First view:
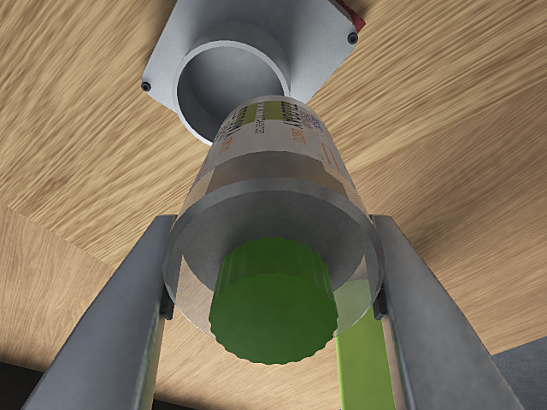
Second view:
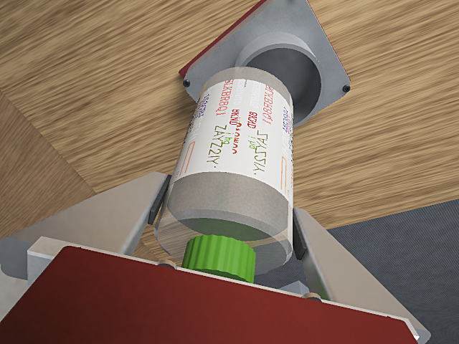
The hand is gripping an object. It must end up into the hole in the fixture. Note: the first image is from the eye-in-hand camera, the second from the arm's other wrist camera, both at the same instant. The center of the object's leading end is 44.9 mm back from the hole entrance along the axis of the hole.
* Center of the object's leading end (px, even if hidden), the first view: (273, 153)
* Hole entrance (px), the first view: (231, 102)
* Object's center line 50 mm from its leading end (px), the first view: (273, 206)
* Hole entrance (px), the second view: (278, 92)
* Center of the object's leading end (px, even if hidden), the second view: (245, 107)
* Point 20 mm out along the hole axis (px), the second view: (281, 103)
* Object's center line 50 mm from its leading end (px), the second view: (233, 175)
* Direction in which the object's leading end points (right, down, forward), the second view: [0.14, -0.77, 0.62]
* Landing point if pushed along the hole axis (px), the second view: (244, 79)
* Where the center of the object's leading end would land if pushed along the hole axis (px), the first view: (277, 107)
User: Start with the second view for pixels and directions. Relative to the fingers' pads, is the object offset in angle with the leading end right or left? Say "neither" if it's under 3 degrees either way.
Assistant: neither
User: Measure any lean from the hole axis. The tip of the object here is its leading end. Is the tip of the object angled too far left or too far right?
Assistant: Too far right
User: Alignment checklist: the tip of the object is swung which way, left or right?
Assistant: right
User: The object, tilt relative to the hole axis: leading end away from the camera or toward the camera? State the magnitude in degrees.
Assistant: Toward, 11.6 degrees
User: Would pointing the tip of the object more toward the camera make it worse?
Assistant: Yes
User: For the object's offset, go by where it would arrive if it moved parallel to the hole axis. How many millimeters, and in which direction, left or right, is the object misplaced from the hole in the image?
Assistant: 22 mm, left
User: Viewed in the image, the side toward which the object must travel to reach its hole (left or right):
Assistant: Right
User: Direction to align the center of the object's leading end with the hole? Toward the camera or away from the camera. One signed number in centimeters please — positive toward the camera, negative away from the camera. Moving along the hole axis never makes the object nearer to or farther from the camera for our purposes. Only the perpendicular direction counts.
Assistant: -1.4
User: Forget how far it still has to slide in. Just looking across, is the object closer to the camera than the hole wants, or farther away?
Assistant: closer
